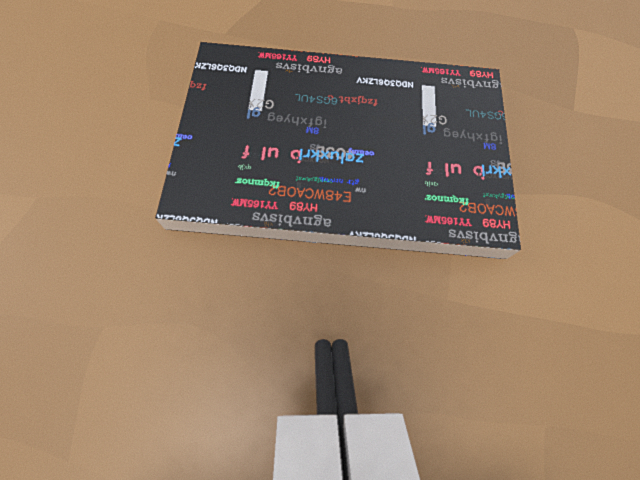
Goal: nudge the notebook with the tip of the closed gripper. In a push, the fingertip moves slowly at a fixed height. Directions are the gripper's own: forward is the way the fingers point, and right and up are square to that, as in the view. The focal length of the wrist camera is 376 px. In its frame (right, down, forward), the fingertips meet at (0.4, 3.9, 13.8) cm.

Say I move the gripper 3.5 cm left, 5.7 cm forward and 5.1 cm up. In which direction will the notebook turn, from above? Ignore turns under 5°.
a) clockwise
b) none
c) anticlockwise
a

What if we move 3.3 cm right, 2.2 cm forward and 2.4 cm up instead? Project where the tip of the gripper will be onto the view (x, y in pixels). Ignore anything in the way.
(413, 260)

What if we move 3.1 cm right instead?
(415, 345)

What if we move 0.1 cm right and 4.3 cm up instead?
(338, 242)
